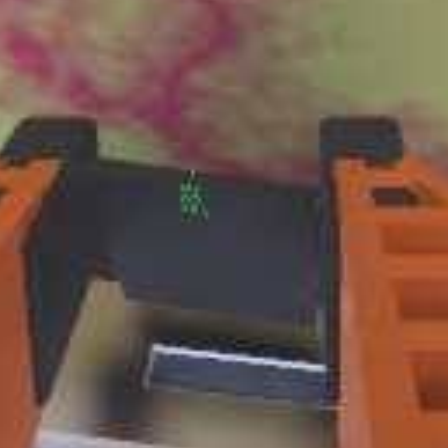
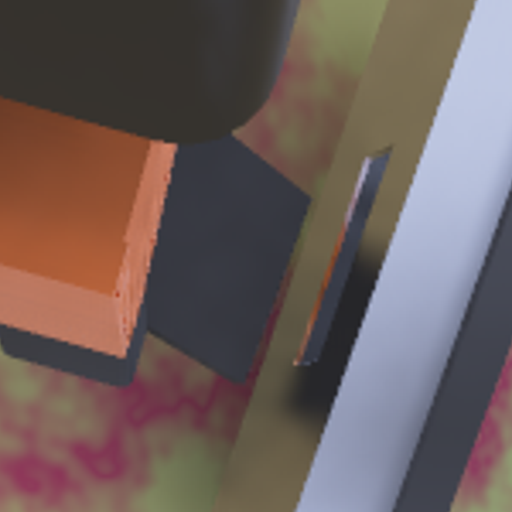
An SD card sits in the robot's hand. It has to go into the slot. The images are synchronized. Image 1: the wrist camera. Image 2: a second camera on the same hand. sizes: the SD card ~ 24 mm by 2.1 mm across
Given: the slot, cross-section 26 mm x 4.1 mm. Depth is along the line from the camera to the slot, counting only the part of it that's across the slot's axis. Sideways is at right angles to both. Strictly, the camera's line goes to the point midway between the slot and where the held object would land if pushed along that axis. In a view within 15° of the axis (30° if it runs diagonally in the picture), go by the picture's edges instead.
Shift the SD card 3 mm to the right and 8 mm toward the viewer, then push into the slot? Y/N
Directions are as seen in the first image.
No. Turn the SD card 2.4° anticlockwise, as seen from its tail end. Then make that move, and slide it straight in.

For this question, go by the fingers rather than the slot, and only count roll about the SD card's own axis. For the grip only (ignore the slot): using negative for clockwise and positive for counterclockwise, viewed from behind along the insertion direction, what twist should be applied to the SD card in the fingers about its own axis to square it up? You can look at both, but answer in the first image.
9.1°

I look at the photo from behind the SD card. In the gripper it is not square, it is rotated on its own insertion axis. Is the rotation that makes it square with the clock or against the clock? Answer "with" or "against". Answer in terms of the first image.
against
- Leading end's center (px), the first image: [221, 306]
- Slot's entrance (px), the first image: [255, 378]
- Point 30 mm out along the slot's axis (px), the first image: [245, 276]
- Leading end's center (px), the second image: [274, 294]
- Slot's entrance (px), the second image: [342, 258]
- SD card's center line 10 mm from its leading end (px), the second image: [214, 252]
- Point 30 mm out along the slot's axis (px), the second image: [146, 108]
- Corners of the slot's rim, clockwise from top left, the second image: [367, 158], [390, 148], [316, 358], [297, 361]
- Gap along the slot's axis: 4 mm
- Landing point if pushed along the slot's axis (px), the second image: [294, 308]
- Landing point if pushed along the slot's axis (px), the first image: [222, 317]

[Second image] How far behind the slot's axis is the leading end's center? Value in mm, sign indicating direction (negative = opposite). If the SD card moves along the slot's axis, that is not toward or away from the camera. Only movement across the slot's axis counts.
4
